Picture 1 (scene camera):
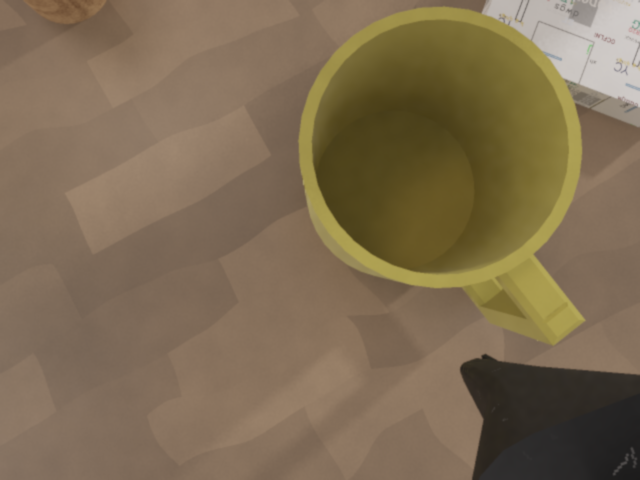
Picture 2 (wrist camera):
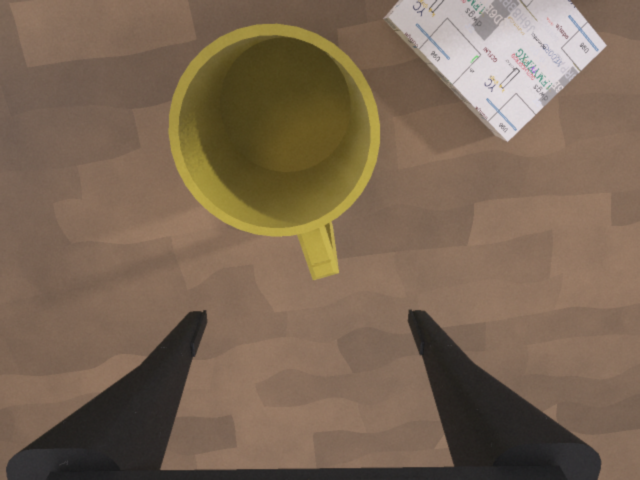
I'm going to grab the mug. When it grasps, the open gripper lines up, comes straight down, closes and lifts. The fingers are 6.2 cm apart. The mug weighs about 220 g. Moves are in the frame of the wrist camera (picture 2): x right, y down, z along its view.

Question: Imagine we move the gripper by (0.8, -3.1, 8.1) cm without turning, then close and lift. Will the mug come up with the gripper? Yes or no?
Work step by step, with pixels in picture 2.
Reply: Open fingertips: (264, 224) and (394, 224)
Their height above the table: 5.3 cm
Way in: clear.
The fingers overlap it by 2.8 cm from their tips.
Width at the pads: 1.4 cm
Once gripped, the pads press on it head-on.
Weight: about 220 g
Center of mass: (286, 130), 4.4 cm horizontally from the middle of where it's gripped
The pads can hold that.
Answer: Yes

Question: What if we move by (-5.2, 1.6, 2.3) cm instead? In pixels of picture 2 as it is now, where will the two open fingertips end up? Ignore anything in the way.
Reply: (73, 350) and (249, 349)

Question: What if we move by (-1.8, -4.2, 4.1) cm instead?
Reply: (185, 191) and (343, 191)
